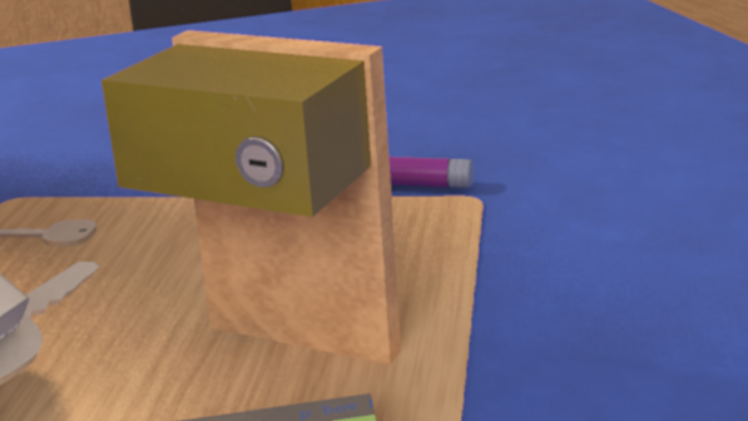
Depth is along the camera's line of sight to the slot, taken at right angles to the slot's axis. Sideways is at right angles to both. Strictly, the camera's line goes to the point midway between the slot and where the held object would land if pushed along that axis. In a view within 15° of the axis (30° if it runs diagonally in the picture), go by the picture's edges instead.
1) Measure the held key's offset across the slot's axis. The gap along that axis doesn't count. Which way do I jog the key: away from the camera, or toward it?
toward
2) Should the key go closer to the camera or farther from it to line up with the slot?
Closer
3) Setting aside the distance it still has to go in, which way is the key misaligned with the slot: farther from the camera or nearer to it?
Farther
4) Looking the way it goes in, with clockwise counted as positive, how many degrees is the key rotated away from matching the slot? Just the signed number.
+31
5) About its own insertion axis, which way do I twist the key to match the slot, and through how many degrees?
Counterclockwise, through 31 degrees.
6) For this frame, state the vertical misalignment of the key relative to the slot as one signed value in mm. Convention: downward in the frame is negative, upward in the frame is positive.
+2.8 mm
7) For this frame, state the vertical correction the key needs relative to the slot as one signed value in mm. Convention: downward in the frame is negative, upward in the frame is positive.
-2.8 mm
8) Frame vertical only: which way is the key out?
Toward the top
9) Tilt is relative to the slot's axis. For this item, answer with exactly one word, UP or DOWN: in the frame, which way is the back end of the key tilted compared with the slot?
UP
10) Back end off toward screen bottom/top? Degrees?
Toward screen top, 2°
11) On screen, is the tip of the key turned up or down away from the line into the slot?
down
